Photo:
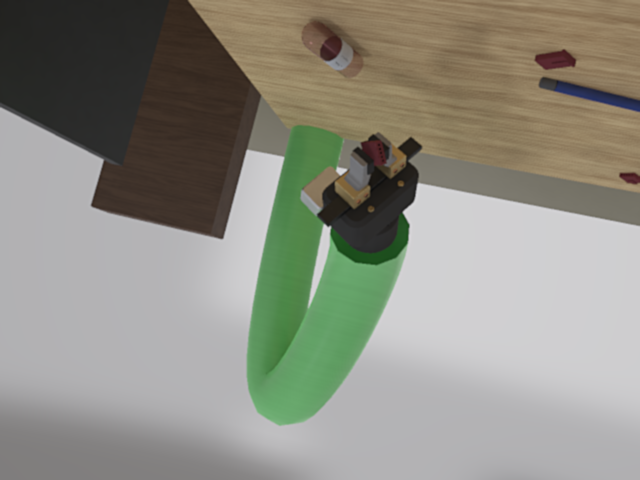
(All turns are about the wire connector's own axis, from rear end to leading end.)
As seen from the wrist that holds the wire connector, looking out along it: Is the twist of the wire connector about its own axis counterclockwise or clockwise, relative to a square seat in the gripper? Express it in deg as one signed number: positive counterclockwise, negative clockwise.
20
